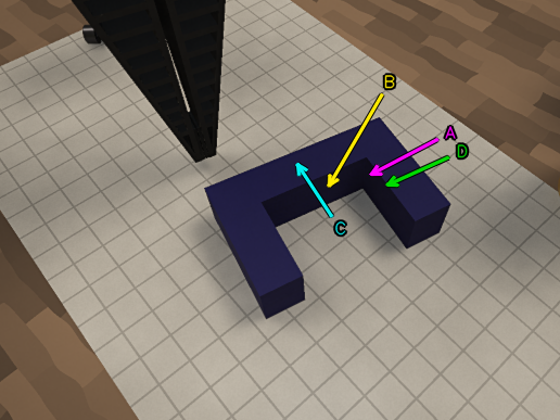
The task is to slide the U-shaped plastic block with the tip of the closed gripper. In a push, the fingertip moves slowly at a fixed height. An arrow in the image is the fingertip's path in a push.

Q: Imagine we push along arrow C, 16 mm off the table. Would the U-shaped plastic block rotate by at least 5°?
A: No.
